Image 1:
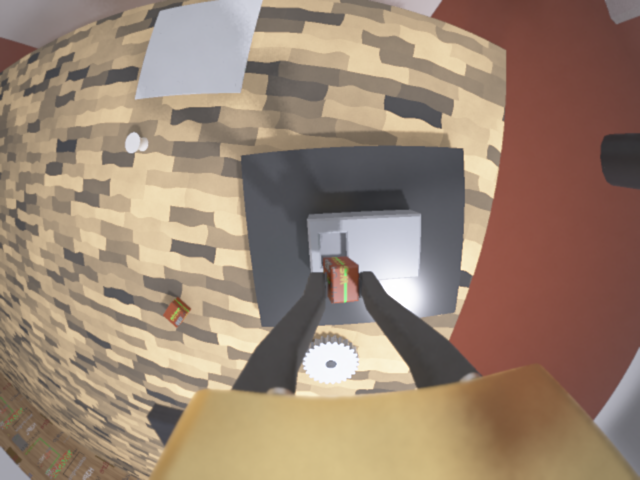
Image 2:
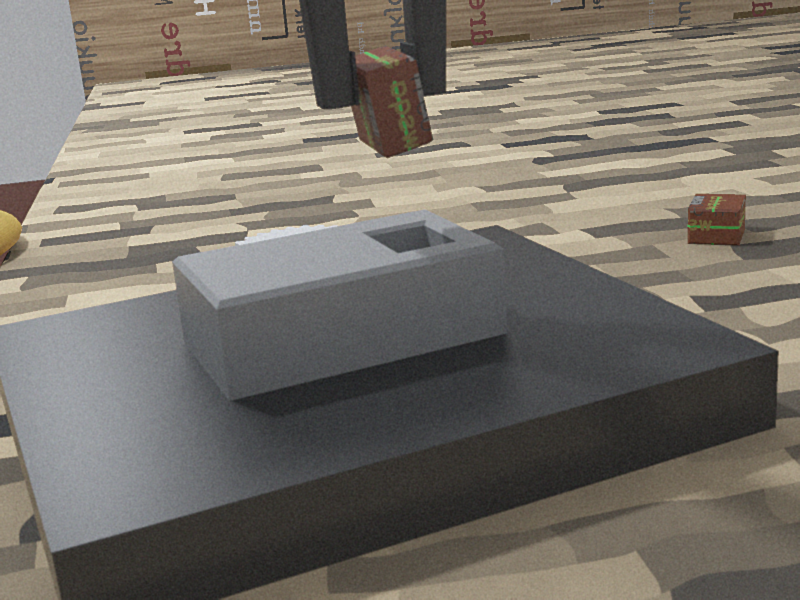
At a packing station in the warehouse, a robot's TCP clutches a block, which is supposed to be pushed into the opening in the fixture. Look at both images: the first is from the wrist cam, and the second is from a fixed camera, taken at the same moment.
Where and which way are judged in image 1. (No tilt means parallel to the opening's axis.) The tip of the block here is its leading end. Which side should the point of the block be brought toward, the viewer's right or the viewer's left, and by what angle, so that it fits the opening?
The viewer's right, 11°
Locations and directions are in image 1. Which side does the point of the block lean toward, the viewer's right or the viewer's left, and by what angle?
The viewer's left, 11°
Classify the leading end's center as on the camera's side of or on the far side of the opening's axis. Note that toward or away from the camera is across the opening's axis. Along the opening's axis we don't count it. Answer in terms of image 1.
far side
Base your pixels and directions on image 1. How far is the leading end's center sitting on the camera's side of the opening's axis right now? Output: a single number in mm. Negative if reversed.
-7.3
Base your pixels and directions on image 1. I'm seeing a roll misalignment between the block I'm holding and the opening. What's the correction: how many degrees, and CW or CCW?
3° CCW
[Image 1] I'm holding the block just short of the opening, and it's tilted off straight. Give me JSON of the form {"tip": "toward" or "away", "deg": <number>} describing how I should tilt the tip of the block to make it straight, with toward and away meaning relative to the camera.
{"tip": "toward", "deg": 4}
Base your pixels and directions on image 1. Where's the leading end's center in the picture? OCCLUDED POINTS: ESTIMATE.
(334, 272)
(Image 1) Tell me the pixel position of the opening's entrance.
(333, 250)
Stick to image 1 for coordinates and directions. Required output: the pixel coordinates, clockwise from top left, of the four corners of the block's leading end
(324, 258), (345, 257), (345, 285), (324, 287)
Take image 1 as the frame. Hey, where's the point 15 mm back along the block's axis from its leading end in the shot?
(341, 279)
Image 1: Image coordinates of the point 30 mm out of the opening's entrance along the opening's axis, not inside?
(335, 263)
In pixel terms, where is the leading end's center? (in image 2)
(396, 142)
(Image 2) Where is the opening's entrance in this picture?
(412, 235)
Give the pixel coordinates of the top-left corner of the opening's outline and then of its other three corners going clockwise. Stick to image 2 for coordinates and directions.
(367, 232), (424, 221), (460, 239), (400, 251)
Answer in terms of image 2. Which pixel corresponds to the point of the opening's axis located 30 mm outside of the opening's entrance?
(404, 131)
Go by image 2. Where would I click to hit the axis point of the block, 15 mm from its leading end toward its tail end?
(384, 93)
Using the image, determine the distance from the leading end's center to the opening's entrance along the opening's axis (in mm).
25.7
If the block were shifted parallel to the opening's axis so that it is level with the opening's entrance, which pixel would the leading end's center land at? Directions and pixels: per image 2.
(403, 229)
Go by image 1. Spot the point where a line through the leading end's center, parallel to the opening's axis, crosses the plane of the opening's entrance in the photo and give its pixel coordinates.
(333, 260)
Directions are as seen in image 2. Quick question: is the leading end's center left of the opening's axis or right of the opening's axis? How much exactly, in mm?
2.6 mm left
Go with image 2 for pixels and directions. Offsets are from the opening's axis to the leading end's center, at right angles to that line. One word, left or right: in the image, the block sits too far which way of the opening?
left
